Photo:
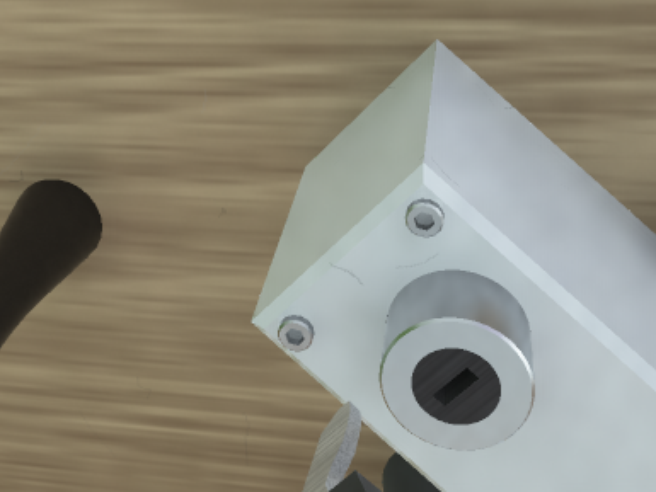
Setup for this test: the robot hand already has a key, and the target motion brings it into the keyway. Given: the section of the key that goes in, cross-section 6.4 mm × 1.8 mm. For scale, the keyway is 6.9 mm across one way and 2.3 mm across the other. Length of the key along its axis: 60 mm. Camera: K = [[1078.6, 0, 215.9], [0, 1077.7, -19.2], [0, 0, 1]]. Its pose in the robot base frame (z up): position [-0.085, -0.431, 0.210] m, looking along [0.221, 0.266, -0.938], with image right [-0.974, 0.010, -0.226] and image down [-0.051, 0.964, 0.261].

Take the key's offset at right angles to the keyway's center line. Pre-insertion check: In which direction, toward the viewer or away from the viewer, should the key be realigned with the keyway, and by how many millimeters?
Away from the viewer, 11.0 mm
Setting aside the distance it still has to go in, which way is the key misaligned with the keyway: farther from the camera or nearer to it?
Nearer
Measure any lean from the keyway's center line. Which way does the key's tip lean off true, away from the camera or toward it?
Away
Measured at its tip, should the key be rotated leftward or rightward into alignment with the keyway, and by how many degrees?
Leftward, 3°
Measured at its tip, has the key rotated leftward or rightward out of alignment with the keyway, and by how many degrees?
Rightward, 3°
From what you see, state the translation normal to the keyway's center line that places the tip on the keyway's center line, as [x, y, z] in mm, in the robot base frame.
[-12.6, 11.6, 0.0]
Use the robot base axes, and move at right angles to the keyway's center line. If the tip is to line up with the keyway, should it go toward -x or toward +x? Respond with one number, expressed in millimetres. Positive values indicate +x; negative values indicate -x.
-12.6
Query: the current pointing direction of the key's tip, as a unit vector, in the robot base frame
[-0.05, 0.10, -0.99]
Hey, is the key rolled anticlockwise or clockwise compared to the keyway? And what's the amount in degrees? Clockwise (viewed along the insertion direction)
clockwise, 1°
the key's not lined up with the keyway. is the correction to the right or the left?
to the right
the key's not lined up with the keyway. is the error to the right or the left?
to the left
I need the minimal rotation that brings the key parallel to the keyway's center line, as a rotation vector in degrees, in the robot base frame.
[-6, -3, 0]
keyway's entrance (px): (455, 386)
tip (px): (349, 410)
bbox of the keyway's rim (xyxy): [432, 367, 479, 405]
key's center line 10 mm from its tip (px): (335, 459)
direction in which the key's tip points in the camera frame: [0.27, -0.16, 0.95]
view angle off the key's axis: 32°
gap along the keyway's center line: 23.8 mm
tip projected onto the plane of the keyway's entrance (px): (368, 303)
